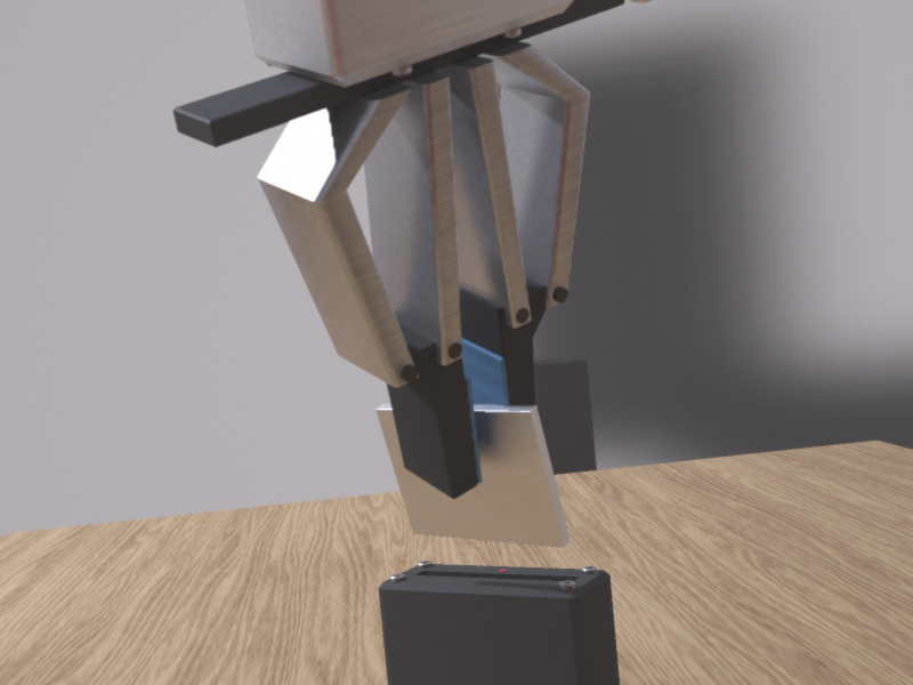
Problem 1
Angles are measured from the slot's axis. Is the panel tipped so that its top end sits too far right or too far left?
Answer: left
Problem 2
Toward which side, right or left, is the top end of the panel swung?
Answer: left
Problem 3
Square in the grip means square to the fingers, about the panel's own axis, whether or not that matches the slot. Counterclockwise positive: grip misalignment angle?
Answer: +19°
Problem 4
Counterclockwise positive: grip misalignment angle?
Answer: +19°
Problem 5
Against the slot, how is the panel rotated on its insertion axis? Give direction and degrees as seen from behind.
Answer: Clockwise 6°
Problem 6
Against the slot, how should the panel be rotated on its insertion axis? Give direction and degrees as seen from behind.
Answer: Anticlockwise 6°
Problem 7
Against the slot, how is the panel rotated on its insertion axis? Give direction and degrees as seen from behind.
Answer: Clockwise 6°
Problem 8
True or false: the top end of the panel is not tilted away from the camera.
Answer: True
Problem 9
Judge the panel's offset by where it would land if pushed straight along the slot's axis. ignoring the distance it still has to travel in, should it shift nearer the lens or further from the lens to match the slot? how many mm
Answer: further from the lens, 17 mm
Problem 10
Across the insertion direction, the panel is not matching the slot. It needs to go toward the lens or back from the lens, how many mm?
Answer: Back from the lens, 17 mm.
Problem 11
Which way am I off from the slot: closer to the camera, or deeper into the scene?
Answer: Closer to the camera.
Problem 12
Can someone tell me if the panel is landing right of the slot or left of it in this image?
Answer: It's landing left of it.
